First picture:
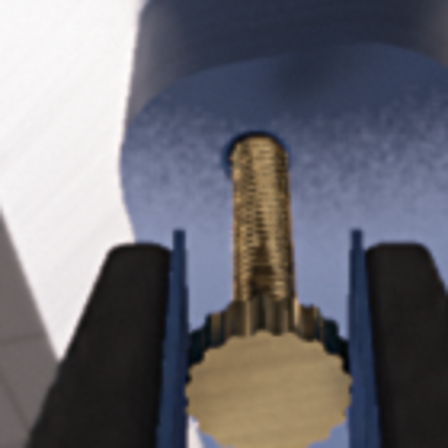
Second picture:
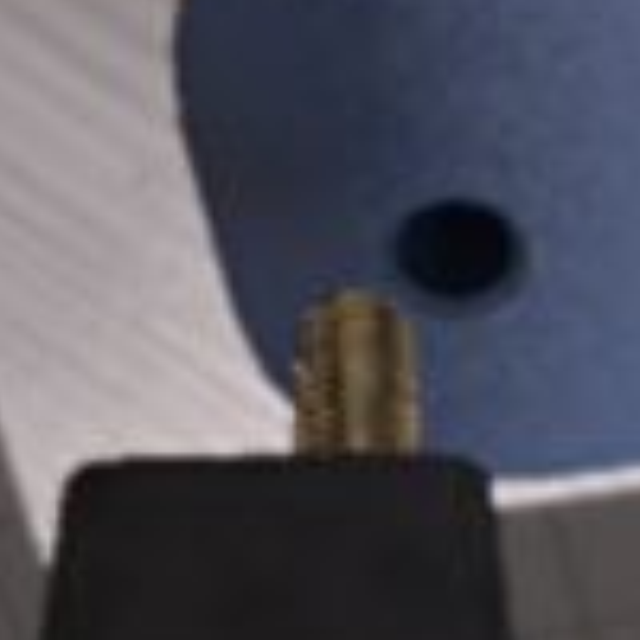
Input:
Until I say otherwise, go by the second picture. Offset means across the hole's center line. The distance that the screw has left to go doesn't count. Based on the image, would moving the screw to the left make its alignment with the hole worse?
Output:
Yes

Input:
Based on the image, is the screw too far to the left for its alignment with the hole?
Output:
Yes
